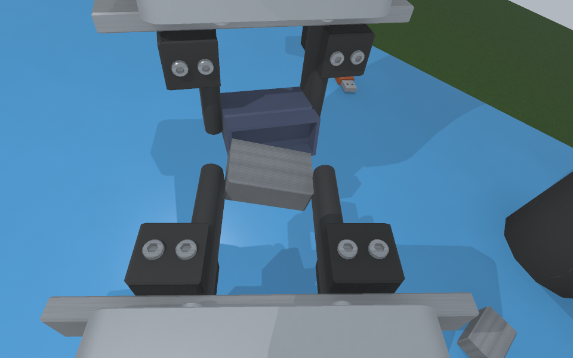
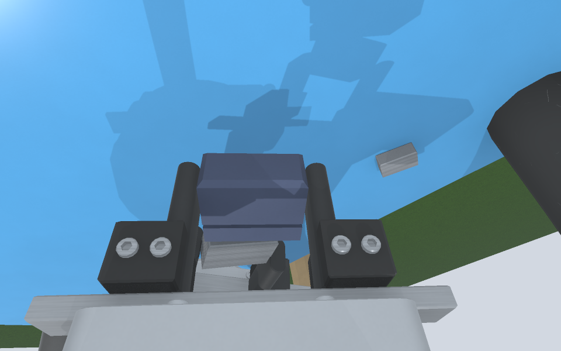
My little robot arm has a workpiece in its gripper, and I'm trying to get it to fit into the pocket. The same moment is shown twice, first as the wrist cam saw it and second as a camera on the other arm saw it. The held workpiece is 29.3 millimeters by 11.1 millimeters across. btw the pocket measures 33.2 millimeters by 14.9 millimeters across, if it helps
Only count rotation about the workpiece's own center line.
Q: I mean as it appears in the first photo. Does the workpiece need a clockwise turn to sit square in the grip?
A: no
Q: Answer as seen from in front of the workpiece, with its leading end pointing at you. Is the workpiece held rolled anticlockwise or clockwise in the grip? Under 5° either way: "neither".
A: anticlockwise
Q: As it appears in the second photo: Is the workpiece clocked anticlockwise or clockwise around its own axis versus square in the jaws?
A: anticlockwise
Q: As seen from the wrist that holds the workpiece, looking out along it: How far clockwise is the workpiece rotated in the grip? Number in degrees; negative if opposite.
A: 14
